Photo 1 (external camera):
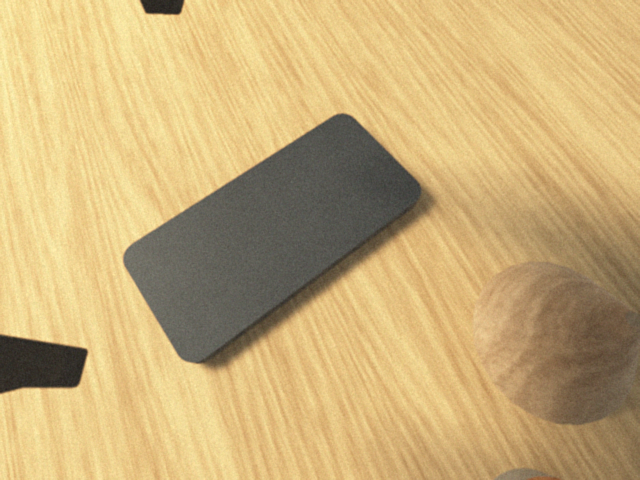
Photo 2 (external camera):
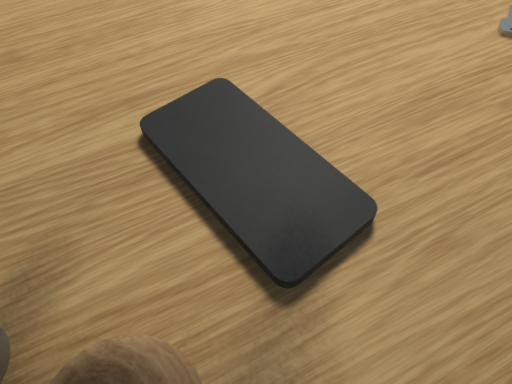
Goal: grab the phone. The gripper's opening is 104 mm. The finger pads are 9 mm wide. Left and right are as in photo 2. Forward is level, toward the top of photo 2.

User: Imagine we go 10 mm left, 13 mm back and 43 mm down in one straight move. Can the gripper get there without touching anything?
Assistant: Yes.
